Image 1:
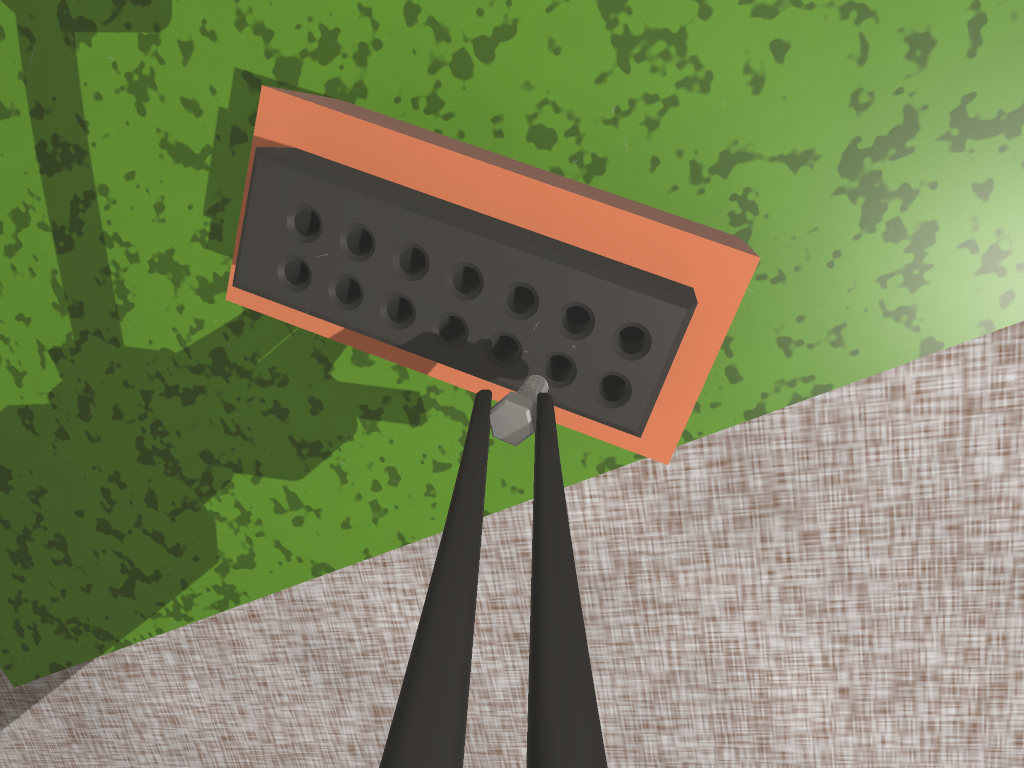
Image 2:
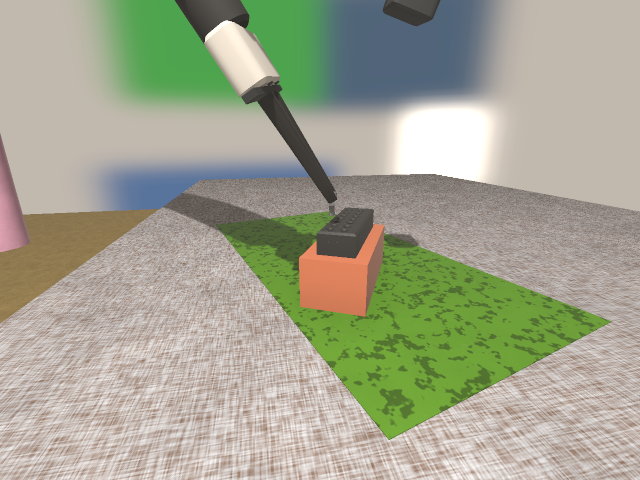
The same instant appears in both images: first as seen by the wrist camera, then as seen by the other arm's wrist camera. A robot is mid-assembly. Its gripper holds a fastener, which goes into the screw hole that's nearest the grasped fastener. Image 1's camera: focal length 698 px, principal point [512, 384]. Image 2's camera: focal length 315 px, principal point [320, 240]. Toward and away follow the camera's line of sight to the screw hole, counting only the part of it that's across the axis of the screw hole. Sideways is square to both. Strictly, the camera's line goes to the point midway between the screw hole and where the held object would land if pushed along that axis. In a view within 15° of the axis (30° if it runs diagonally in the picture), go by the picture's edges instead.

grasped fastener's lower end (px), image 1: [536, 386]
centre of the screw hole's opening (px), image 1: [557, 370]
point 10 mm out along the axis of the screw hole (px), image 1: [552, 382]
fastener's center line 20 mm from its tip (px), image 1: [514, 418]
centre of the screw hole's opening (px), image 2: [334, 225]
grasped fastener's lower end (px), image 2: [332, 215]
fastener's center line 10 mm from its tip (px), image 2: [331, 205]
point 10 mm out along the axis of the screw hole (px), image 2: [334, 215]
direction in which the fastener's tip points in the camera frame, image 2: [0.05, 0.98, 0.22]
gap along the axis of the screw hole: 9 mm
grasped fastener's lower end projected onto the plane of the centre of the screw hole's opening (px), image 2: [332, 224]
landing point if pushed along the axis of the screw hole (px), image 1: [542, 375]
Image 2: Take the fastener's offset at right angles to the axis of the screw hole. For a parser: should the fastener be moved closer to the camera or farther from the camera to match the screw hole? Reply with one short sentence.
It should be moved closer to the camera.
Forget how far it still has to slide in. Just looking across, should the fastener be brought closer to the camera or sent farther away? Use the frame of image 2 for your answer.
closer
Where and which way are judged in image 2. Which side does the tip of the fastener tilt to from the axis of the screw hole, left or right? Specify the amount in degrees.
right, 3°
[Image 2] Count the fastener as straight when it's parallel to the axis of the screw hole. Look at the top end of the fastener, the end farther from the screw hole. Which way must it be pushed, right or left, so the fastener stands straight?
Right
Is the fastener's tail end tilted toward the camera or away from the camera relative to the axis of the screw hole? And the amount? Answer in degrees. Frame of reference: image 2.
away, 5°
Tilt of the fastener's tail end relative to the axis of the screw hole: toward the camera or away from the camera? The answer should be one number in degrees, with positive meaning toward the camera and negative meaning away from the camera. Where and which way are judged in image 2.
-5
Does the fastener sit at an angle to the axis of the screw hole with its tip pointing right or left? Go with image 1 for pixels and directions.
right
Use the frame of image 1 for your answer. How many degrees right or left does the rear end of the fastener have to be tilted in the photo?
4° right.
